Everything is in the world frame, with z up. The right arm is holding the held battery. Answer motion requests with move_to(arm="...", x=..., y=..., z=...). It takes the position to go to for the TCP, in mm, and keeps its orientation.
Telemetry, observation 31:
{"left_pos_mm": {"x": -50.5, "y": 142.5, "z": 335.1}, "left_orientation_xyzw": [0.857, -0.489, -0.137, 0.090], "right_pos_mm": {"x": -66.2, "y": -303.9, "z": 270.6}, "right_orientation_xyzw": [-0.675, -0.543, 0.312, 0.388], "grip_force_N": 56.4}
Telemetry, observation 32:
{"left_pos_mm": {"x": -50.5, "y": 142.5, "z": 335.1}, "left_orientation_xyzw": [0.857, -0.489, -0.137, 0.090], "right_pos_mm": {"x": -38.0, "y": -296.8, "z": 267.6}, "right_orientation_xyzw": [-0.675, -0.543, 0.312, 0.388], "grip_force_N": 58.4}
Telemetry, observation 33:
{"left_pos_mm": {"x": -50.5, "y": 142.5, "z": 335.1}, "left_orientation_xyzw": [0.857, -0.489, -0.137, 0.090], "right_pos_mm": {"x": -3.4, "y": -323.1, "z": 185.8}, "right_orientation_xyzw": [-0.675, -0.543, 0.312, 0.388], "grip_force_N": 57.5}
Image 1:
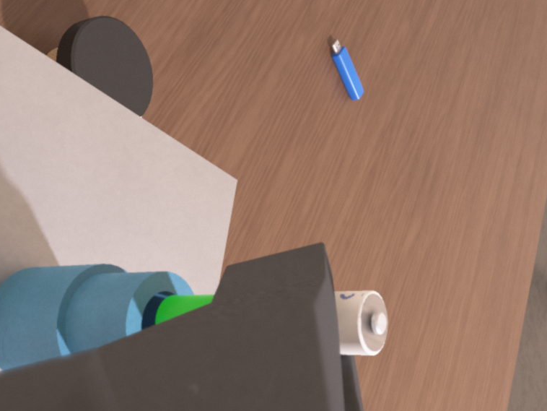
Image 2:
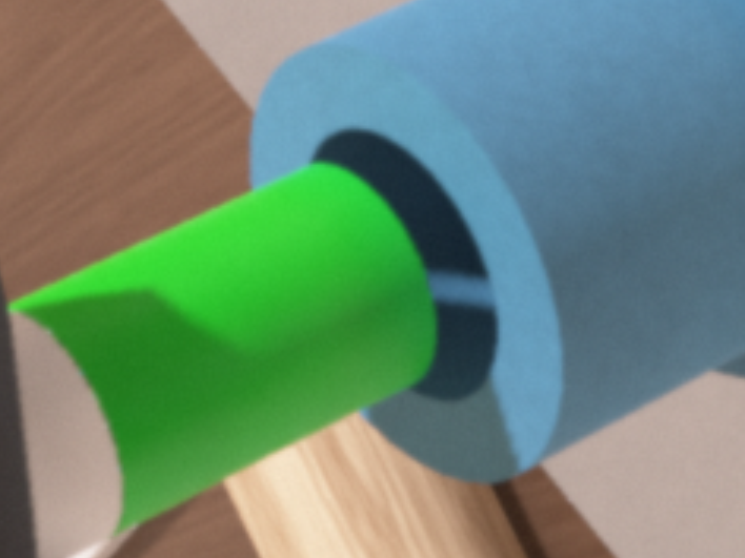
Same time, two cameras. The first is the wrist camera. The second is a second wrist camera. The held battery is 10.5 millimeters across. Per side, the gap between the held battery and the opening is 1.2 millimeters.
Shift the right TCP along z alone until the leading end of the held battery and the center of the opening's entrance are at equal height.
move_to(arm="right", x=-3.4, y=-323.1, z=184.6)
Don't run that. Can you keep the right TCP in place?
move_to(arm="right", x=-3.4, y=-323.1, z=185.8)
